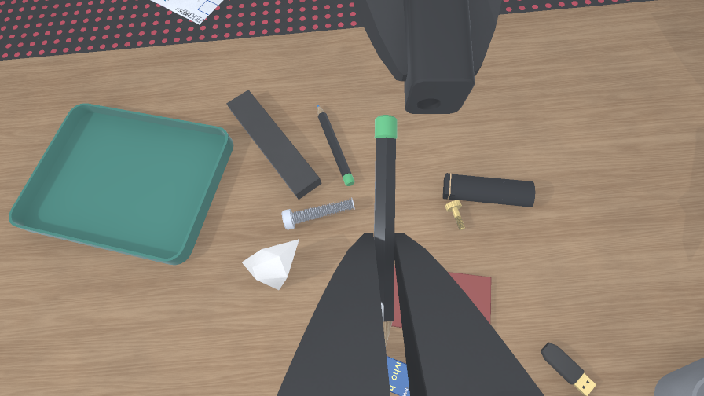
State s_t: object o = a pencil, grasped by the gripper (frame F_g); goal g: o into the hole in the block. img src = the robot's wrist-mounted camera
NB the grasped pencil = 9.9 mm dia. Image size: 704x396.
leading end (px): (386,117)
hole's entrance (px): (428,104)
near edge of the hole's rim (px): (429,98)
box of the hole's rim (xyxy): [416, 98, 441, 109]
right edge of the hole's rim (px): (441,103)
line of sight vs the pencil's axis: 73 degrees
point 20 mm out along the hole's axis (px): (431,148)
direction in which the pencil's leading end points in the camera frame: [0.02, -0.99, 0.10]
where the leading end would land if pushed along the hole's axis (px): (385,110)
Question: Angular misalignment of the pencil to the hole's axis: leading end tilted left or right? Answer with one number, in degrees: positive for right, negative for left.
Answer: +3
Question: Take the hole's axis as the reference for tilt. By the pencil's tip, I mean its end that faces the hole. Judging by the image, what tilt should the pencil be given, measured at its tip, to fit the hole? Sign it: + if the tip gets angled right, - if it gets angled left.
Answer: -3°
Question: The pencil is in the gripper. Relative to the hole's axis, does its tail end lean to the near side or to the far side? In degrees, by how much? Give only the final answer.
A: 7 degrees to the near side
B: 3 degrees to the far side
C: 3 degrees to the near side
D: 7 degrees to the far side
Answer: D
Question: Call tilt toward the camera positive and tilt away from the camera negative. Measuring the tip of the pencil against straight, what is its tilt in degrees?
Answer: +7°
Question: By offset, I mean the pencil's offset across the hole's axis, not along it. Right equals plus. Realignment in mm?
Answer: 18.6 mm
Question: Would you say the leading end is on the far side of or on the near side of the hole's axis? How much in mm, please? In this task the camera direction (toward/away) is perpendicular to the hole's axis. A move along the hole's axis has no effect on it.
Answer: 3.8 mm to the far side
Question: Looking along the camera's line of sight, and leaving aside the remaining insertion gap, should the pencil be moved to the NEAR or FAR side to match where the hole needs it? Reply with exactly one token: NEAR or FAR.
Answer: NEAR
